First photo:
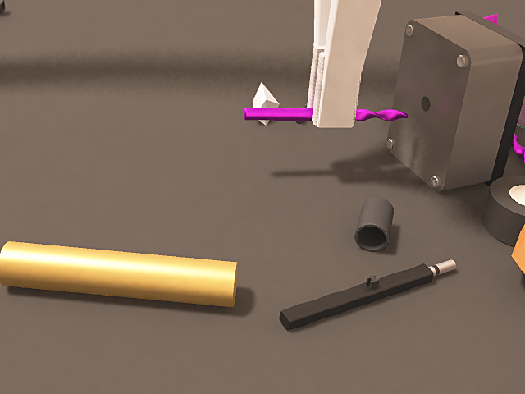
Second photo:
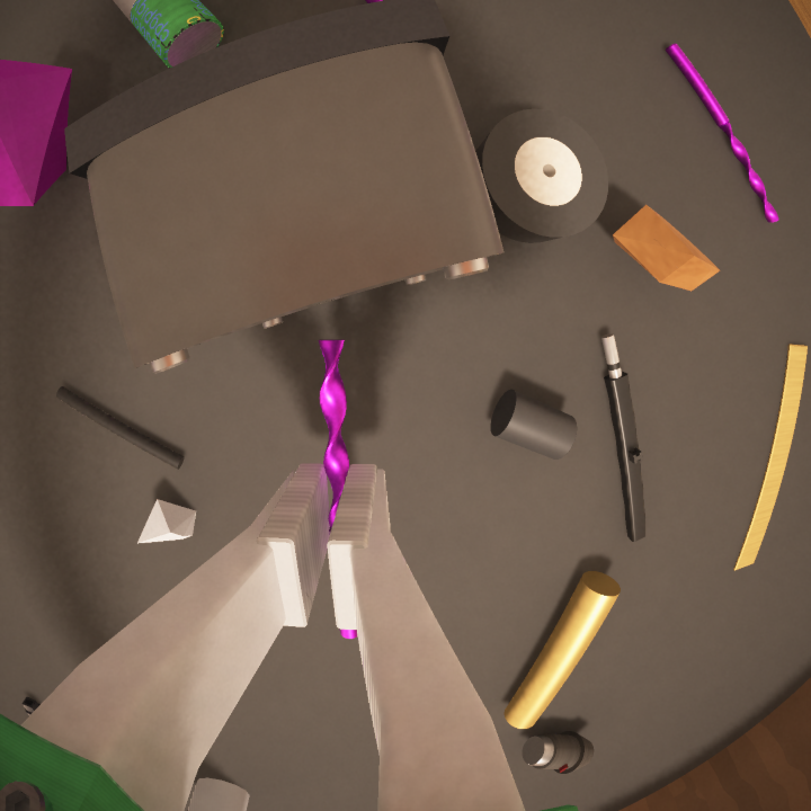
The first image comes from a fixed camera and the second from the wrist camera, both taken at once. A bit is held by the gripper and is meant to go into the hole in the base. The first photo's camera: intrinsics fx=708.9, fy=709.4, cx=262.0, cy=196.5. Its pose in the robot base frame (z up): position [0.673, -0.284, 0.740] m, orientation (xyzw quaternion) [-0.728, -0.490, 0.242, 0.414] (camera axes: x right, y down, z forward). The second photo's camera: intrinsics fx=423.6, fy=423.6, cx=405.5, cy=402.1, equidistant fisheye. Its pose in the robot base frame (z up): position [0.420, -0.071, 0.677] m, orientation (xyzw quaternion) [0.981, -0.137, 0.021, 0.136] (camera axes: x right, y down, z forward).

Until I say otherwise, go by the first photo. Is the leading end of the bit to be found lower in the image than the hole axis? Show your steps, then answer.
Leading end at (405, 115), hole at (425, 103)
Gap along the axis ≈ 8.3 mm
Pushed straight in, it lands at (419, 113)
Its miss has a component of 8.3 px toward the bottom of the picture
Scale that way ≈ 1.98 px/mm
Offset = 8.3 / 1.98 = 4.2 mm
Answer: yes

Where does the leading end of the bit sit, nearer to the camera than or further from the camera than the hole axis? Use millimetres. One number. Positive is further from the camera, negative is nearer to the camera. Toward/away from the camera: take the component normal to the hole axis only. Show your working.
The first photo: leading end at (405, 115), hole at (425, 103)
The second photo: leading end at (331, 339), hole at (331, 299)
Let g be the gap along the axis, d the offset away from the first photo's camera, and s the offset downward in the first photo
s ≈ 4.2 mm
In the first photo it looks 10.4 mm out along the axis: 0.82 g + 0.58 d = 10.4
In the second photo it looks -2.6 mm across the axis (right is positive): -0.81 d + 0.58 s = -2.6
Solving: g = 8.3 mm, d = 6.2 mm
Answer: 6.2

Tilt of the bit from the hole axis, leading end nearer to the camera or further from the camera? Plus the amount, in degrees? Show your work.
If it were straight, the bit would be seen about 56° from end-on
It's seen about 69° from end-on
Its tail end leans 69 - 56 = 13° further from the camera, so its leading end points nearer to the camera
Answer: nearer, 13°
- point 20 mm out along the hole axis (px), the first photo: (391, 109)
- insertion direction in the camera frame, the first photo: [0.91, -0.18, 0.37]
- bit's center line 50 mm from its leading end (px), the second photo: (341, 541)
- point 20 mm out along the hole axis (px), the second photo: (360, 393)
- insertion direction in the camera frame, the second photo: [-0.26, -0.93, -0.27]
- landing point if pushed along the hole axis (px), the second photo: (320, 303)
